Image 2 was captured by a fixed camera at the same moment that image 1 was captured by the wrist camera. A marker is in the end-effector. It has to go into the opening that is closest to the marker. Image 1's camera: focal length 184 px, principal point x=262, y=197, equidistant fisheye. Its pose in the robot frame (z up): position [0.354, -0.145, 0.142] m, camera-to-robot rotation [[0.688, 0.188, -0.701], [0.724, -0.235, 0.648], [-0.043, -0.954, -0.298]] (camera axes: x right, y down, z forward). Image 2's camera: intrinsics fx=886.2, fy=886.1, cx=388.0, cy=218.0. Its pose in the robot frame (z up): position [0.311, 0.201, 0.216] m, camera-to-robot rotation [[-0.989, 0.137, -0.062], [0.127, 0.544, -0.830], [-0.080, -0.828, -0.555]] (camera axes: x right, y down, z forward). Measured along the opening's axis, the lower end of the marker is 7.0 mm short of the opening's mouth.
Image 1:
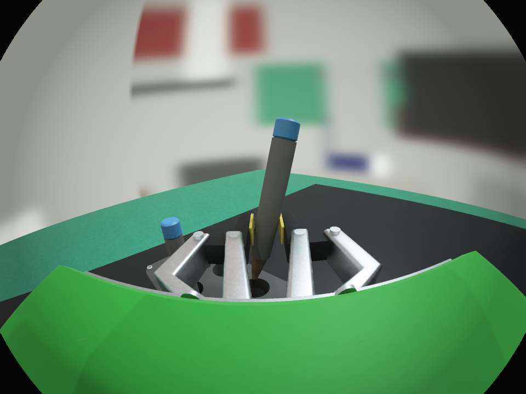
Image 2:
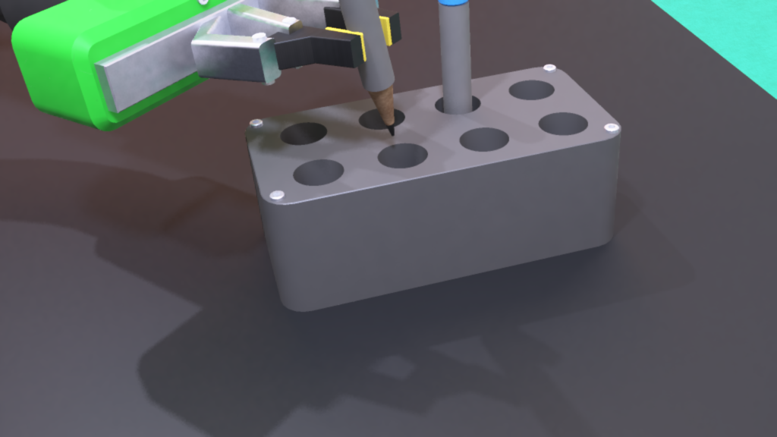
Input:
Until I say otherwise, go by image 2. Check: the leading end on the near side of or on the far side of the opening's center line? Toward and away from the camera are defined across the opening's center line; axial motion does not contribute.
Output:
Far side
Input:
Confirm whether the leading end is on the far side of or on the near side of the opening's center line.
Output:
Far side
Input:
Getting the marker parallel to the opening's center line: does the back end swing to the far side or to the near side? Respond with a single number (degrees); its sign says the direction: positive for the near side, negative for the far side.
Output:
-11
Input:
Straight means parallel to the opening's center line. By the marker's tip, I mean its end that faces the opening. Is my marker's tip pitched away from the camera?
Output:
Yes.
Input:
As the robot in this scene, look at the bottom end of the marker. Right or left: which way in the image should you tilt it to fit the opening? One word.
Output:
left
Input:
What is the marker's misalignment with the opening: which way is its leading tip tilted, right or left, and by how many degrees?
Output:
Right, 8 degrees
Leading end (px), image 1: x=252, y=285
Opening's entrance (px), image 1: x=255, y=287
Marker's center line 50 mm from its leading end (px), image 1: x=268, y=214
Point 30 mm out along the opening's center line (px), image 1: x=252, y=252
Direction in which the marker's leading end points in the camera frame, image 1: [-0.19, 0.94, 0.29]
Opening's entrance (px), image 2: x=402, y=155
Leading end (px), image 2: x=393, y=135
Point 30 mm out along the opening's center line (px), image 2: x=396, y=83
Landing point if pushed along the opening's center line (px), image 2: x=394, y=151
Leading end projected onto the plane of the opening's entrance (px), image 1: x=253, y=292
